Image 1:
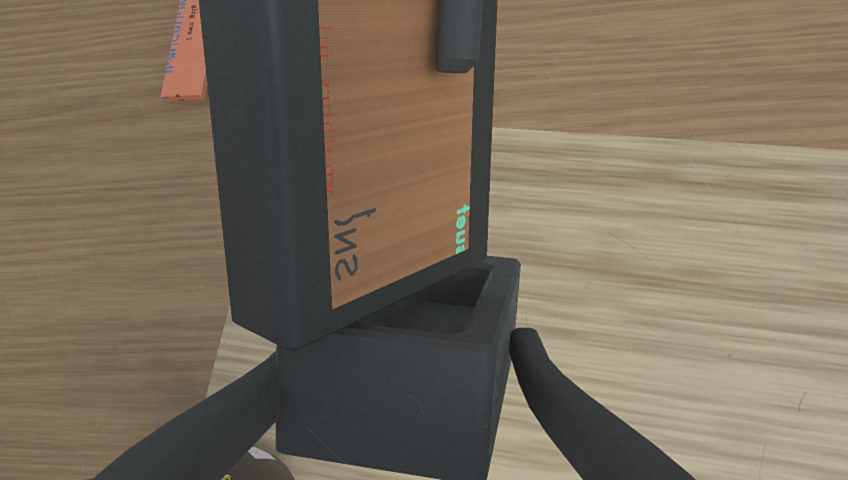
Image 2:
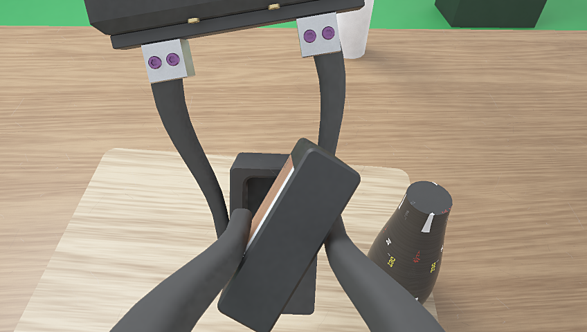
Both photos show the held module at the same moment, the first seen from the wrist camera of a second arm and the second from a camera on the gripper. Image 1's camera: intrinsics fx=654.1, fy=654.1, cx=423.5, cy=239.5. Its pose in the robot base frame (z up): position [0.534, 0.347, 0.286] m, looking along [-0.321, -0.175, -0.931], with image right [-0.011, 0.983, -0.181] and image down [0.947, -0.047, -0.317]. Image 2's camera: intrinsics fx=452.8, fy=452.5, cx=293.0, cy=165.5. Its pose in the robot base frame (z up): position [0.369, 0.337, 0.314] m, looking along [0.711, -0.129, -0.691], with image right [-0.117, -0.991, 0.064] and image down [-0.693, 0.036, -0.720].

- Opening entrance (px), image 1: (435, 287)
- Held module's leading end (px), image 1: (373, 287)
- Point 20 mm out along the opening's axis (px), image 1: (441, 200)
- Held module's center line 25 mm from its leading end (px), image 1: (371, 163)
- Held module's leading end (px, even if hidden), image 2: (286, 200)
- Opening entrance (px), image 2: (266, 238)
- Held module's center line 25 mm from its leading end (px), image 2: (286, 211)
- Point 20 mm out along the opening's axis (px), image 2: (263, 257)
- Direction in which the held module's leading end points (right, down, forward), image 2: [-0.02, -0.10, 0.99]
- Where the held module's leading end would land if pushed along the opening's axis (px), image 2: (286, 196)
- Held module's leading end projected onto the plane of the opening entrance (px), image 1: (373, 309)

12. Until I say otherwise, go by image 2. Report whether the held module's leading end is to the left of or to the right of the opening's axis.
Right

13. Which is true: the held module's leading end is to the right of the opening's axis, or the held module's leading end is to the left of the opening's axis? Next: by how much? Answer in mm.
7.5 mm right

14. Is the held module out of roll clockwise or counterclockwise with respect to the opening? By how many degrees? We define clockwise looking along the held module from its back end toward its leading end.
28.2 degrees clockwise

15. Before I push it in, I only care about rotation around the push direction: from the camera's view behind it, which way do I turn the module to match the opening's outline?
Counterclockwise

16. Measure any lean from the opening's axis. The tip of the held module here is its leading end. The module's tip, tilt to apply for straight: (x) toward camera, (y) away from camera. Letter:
x

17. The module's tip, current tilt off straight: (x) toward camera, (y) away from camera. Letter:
y

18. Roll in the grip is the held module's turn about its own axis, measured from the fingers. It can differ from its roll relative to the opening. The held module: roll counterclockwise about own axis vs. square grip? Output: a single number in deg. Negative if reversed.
-28.1

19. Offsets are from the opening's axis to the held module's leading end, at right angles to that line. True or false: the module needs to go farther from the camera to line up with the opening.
True

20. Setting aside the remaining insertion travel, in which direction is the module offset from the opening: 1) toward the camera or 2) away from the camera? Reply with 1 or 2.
1

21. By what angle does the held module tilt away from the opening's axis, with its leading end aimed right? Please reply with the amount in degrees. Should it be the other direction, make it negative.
-0.3

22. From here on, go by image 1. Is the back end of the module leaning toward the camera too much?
Yes
